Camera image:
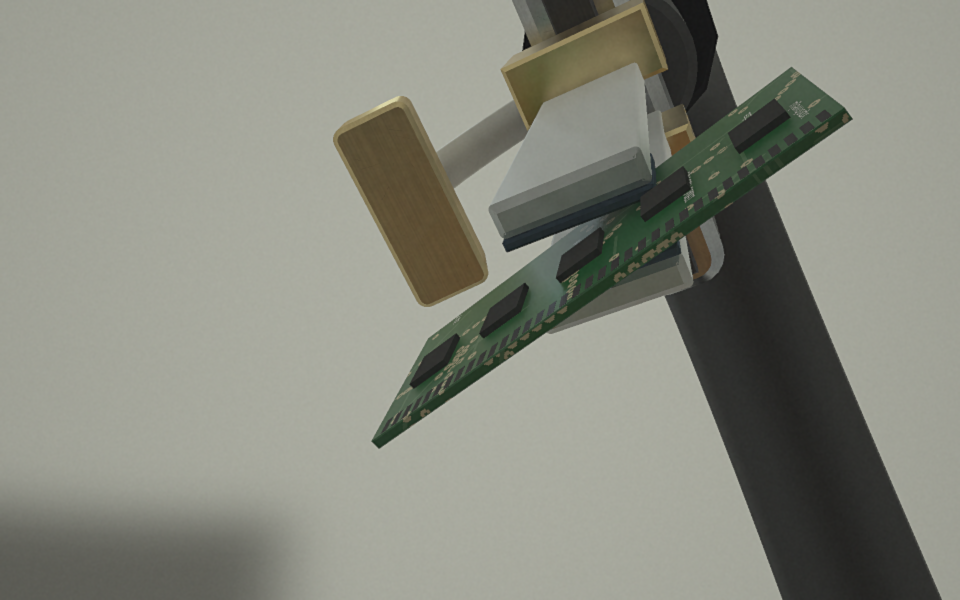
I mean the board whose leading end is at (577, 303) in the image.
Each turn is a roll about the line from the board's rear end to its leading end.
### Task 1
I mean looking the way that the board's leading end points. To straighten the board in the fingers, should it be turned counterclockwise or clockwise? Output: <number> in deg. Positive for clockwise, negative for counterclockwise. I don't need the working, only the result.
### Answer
-16
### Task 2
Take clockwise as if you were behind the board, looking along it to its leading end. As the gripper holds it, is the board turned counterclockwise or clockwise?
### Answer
clockwise
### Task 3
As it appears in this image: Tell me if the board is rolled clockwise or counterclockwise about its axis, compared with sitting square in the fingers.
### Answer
counterclockwise
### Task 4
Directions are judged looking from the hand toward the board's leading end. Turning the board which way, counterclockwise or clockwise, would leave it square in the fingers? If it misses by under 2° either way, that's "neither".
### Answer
counterclockwise
